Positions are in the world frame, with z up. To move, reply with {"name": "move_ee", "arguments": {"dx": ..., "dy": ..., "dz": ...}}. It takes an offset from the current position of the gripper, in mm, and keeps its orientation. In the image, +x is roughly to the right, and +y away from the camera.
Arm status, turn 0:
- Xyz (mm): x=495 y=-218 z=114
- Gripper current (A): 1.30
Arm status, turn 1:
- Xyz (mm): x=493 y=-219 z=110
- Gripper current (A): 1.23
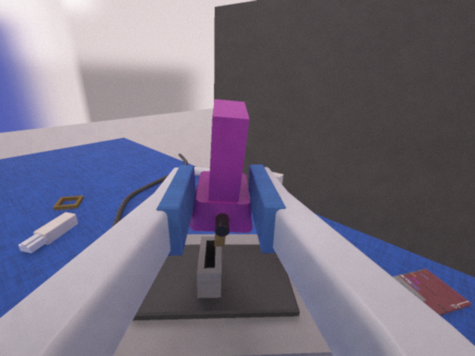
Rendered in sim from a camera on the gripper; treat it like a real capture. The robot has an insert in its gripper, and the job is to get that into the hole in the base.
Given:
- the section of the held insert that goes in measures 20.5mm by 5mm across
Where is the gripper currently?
x=493 y=-219 z=110

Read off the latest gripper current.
1.23 A
